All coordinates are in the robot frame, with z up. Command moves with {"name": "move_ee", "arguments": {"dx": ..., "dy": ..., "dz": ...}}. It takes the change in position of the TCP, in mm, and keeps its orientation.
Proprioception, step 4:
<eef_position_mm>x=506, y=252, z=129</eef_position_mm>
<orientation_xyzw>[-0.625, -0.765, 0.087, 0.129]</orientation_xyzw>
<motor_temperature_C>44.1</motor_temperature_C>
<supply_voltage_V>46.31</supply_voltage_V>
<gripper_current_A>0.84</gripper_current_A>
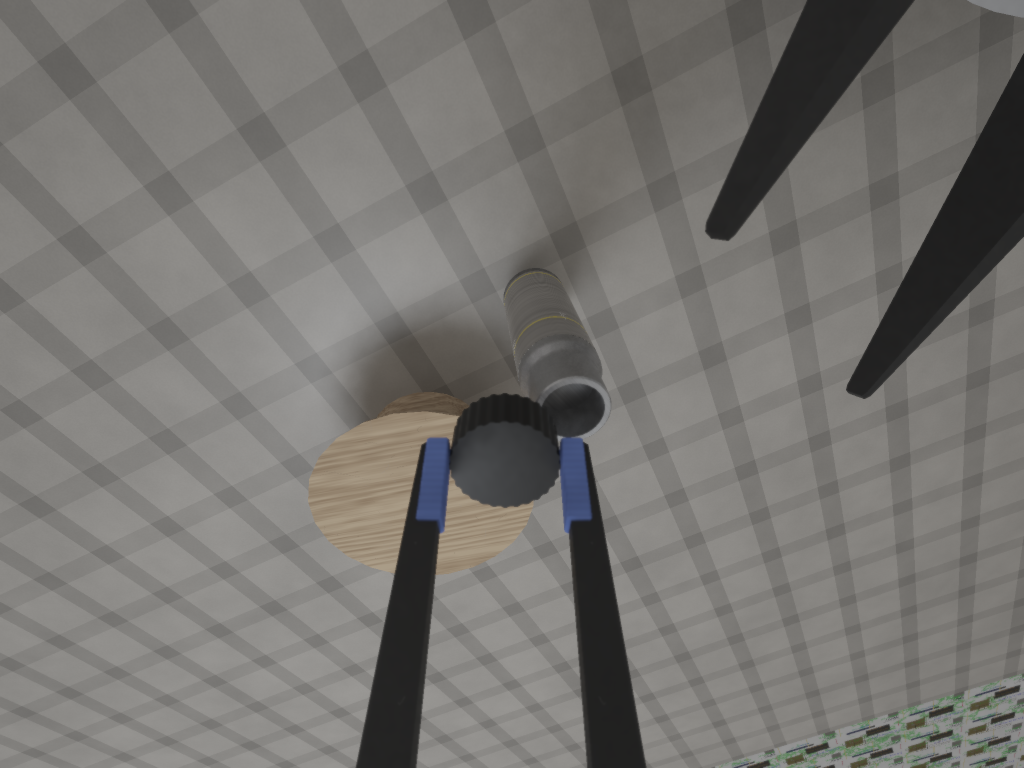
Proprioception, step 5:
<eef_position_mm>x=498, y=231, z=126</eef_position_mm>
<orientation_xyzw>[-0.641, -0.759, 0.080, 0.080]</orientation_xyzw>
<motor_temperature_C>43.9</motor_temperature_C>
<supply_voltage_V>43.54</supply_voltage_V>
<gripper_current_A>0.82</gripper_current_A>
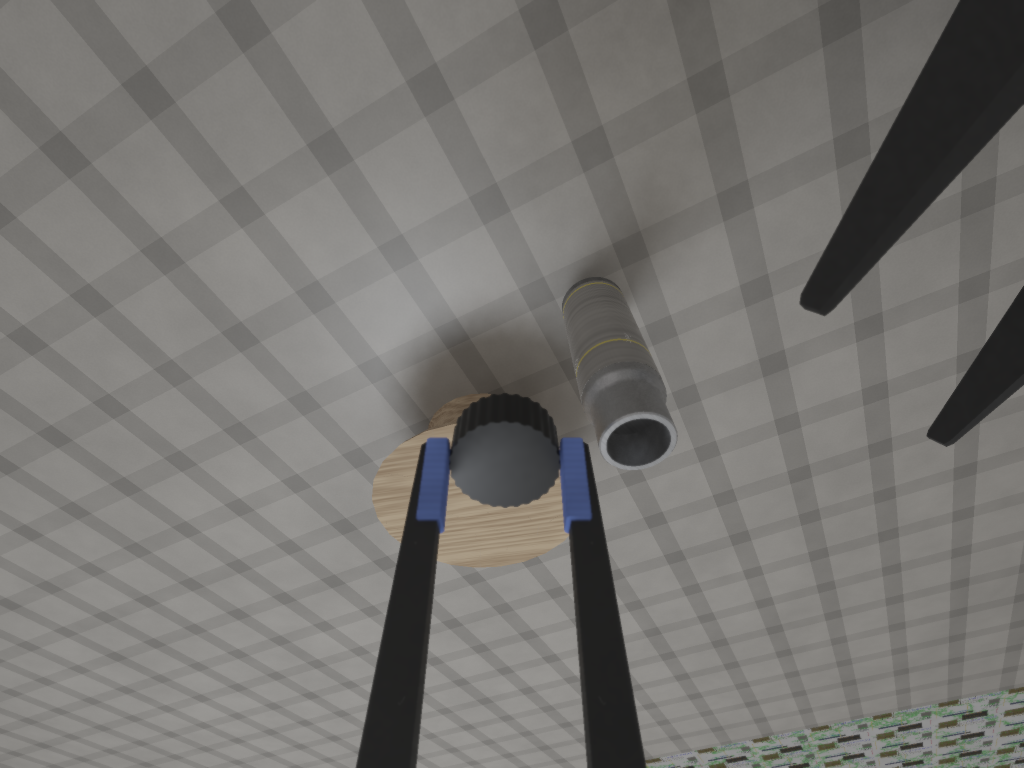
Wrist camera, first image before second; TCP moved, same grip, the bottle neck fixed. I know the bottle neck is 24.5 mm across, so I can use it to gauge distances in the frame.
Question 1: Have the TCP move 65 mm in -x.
{"name": "move_ee", "arguments": {"dx": -65, "dy": 0, "dz": 0}}

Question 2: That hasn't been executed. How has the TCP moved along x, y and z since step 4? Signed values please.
x=-8, y=-21, z=-3

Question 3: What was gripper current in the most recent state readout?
0.82 A
